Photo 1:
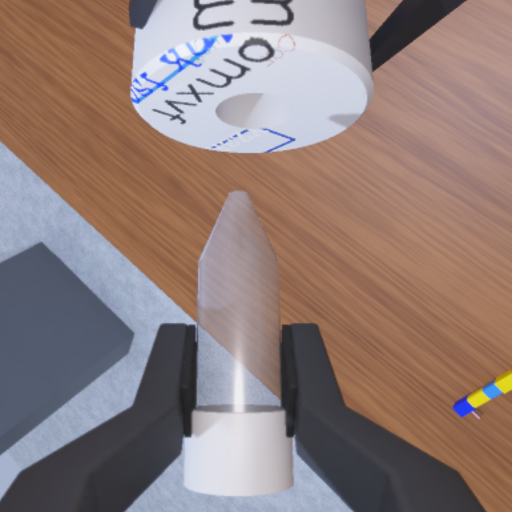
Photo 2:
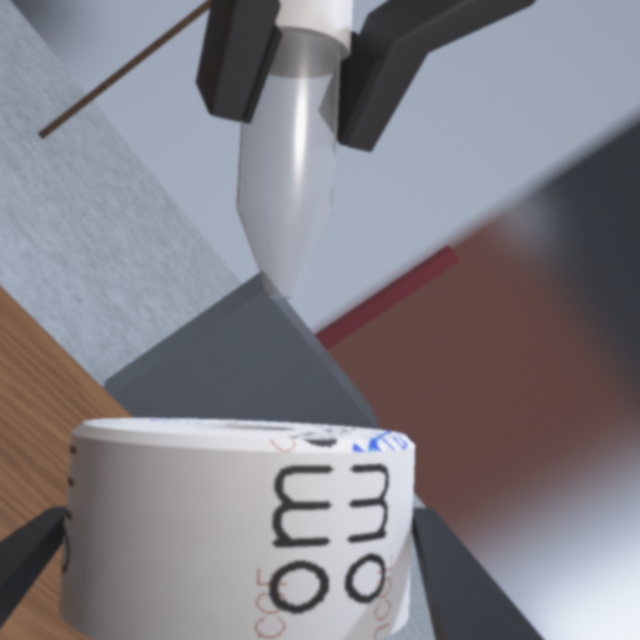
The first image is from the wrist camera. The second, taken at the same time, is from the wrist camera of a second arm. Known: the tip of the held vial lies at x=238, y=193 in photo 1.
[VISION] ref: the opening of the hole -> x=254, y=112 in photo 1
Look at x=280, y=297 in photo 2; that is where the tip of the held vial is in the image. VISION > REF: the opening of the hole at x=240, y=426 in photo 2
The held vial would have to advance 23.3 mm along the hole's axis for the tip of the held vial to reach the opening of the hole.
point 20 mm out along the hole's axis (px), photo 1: x=255, y=187
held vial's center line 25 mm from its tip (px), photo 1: x=238, y=306
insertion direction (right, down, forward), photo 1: [0.00, -0.94, 0.33]
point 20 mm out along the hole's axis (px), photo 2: x=246, y=315
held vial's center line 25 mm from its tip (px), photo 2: x=287, y=159
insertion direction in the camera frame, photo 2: [-0.05, 1.00, -0.08]
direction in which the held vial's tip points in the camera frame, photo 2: [-0.05, 1.00, -0.08]
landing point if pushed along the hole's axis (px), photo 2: x=273, y=429
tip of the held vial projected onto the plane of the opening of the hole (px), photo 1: x=238, y=101

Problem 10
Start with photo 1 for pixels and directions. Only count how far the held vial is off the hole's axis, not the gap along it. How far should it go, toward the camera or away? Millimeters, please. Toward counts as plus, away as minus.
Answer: -5 mm

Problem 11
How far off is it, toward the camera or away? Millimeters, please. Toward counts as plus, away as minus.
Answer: +5 mm

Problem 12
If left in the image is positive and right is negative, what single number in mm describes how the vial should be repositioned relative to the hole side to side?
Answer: -4 mm

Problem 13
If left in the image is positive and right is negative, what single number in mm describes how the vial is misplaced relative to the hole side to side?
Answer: +4 mm

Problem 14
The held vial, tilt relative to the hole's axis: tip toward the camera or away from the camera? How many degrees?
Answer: 0 degrees

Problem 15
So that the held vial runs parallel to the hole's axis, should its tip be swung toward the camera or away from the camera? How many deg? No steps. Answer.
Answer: 0 degrees

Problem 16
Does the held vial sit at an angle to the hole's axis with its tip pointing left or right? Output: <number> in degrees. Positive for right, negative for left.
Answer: 0
